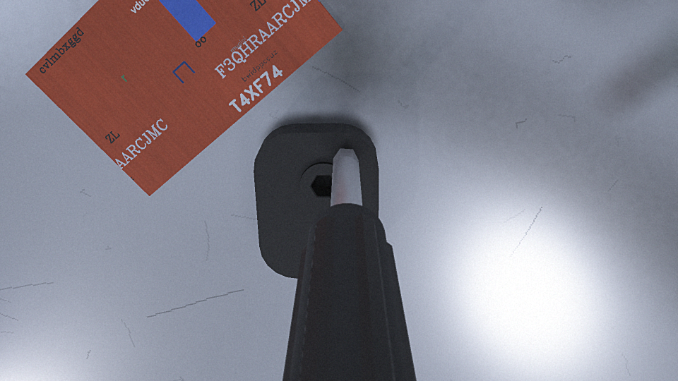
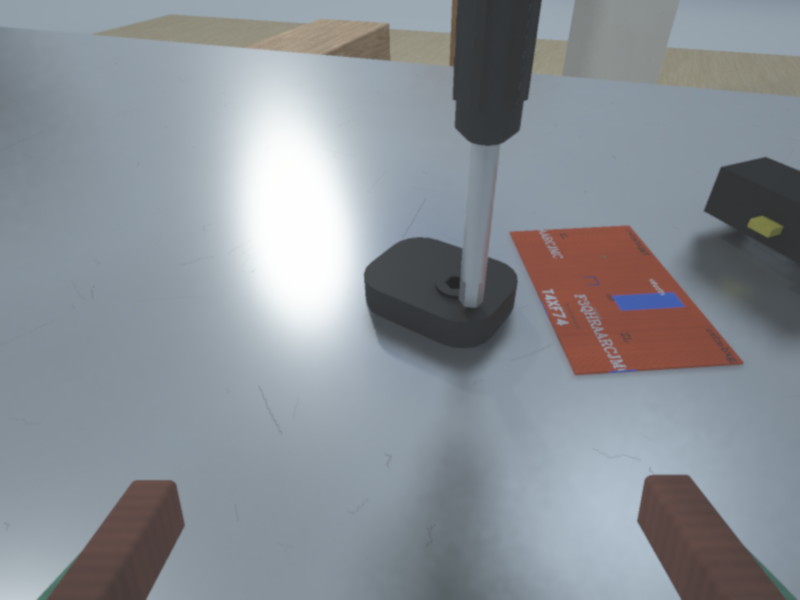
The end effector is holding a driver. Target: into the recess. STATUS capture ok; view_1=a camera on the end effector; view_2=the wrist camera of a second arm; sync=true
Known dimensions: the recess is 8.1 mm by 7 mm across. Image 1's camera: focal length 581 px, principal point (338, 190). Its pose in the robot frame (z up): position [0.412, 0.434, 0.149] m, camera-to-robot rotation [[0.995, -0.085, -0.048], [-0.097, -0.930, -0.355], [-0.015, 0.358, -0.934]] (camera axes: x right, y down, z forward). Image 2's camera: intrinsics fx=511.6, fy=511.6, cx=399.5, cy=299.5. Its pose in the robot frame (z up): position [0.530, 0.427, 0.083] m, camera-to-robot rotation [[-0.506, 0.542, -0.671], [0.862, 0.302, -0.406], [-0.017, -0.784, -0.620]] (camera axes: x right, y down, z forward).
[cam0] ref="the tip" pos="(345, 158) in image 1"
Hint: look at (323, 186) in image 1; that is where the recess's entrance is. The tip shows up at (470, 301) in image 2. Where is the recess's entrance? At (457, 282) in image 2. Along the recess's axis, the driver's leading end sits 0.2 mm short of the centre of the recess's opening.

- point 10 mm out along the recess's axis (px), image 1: (322, 198)
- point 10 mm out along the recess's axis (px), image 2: (458, 258)
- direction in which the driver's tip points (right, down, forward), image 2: [0.01, 0.78, 0.63]
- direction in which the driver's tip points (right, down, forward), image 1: [0.01, -0.35, 0.94]
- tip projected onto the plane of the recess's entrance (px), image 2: (470, 302)
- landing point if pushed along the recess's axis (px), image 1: (345, 158)
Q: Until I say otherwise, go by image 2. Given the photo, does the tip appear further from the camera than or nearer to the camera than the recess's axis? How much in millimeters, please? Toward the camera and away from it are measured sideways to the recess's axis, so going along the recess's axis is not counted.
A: 10.4 mm nearer
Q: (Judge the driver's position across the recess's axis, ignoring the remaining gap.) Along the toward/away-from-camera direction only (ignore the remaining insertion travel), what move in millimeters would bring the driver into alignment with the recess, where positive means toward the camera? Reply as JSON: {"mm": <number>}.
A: {"mm": -10.4}
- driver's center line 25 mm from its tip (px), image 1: (346, 186)
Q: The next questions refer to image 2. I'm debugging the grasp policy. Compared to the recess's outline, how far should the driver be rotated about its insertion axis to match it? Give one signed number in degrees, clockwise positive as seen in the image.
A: -4.9°
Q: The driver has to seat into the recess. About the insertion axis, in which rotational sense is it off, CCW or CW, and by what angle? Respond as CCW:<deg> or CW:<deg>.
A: CW:4.9
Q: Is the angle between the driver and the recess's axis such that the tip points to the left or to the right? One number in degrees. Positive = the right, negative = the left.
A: -0.3
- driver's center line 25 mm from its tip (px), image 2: (476, 236)
